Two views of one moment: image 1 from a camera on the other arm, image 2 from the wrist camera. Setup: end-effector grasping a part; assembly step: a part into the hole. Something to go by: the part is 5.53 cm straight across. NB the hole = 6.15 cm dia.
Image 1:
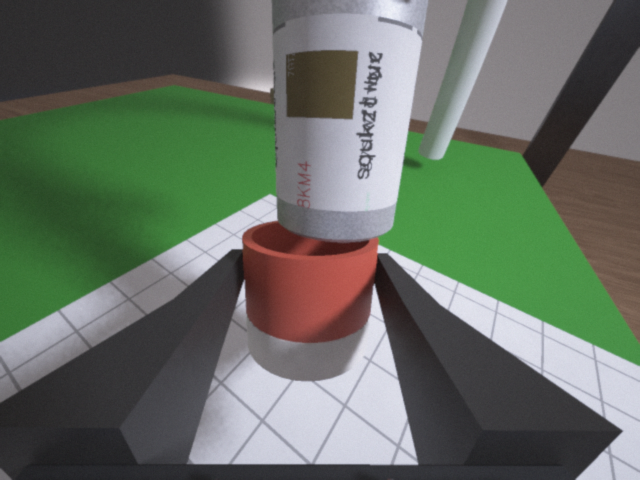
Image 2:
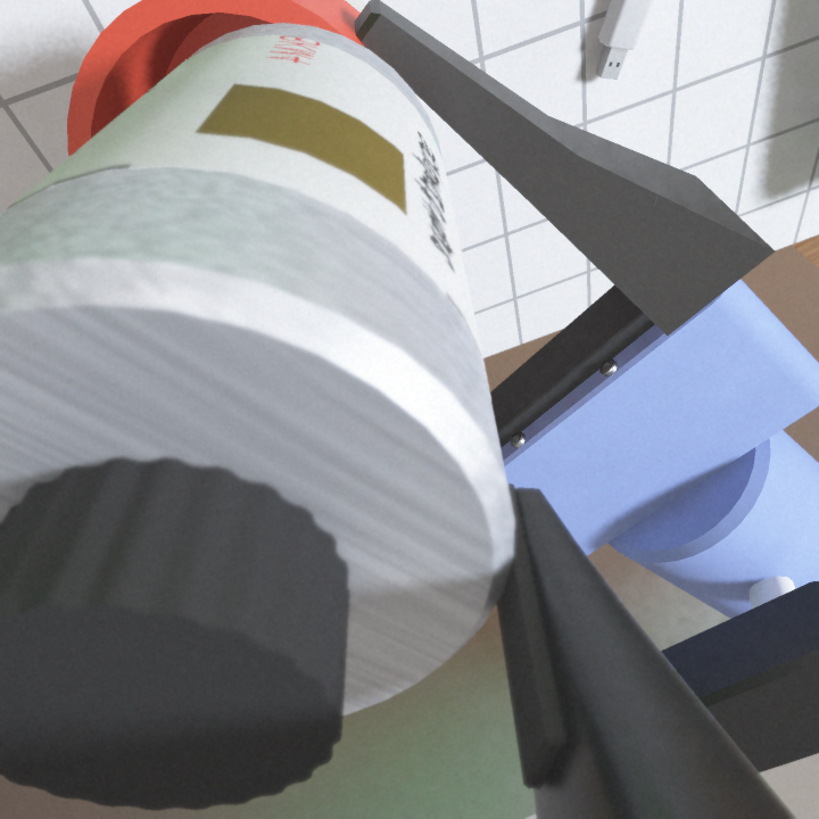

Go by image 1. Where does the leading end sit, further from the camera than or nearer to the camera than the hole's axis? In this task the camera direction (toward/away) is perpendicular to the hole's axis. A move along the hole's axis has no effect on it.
Nearer
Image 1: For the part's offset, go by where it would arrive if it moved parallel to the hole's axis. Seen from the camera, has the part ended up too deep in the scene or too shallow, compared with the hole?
Too shallow
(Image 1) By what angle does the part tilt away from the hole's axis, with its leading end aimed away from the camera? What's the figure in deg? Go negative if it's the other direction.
5
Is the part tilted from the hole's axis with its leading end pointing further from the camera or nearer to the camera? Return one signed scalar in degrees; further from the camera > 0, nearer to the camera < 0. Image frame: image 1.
5
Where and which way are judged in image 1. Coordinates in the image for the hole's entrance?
[311, 234]
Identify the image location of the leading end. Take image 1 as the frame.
[334, 221]
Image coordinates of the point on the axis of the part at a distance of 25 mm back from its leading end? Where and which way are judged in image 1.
[337, 168]
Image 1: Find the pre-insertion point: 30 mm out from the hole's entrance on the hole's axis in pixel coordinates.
[312, 176]
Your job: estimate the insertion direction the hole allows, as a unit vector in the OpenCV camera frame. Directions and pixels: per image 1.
[-0.04, 0.95, 0.31]
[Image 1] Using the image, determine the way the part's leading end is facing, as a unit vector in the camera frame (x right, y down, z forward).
[-0.04, 0.92, 0.40]
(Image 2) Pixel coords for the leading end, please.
[299, 188]
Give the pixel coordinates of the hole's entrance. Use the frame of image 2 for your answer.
[242, 186]
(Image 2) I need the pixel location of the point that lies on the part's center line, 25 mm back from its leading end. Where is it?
[282, 243]
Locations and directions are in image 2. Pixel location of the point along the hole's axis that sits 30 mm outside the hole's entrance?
[197, 238]
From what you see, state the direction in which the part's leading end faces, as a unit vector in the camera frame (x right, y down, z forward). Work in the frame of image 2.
[-0.02, -0.62, 0.79]
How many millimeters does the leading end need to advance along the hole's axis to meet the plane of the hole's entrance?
10 mm
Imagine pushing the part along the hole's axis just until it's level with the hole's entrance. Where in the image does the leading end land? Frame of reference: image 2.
[308, 173]
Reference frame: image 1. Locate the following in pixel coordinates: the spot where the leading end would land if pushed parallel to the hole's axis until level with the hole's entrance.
[333, 240]
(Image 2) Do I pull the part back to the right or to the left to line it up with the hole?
left
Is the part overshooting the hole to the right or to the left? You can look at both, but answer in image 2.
right
